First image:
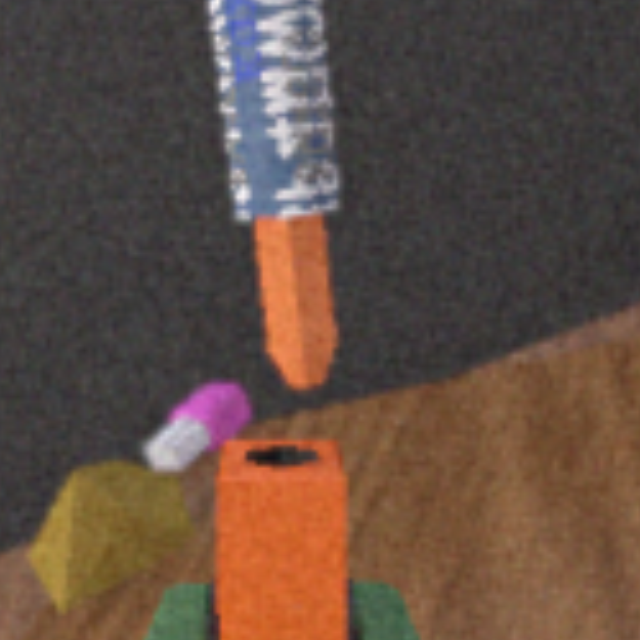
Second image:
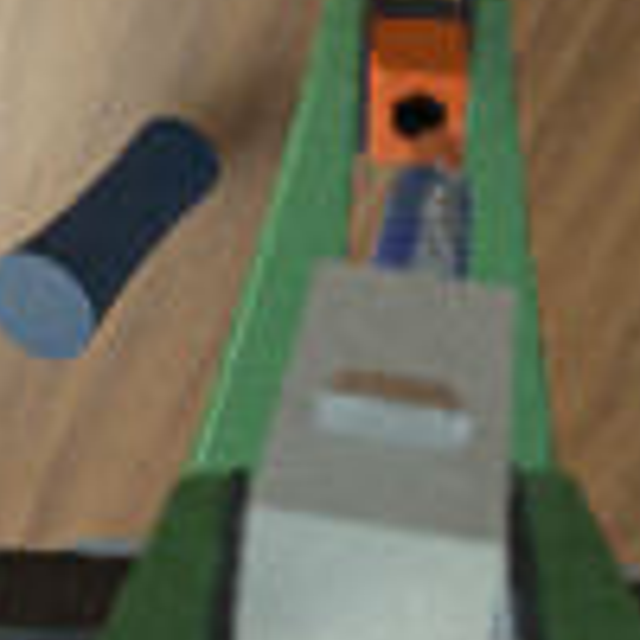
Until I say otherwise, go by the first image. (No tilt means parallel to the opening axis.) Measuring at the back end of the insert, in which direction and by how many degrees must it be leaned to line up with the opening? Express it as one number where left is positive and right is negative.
-6°

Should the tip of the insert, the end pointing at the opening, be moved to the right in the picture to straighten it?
No

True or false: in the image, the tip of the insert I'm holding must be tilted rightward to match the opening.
False

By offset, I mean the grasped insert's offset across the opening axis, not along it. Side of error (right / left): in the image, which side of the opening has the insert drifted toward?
Right
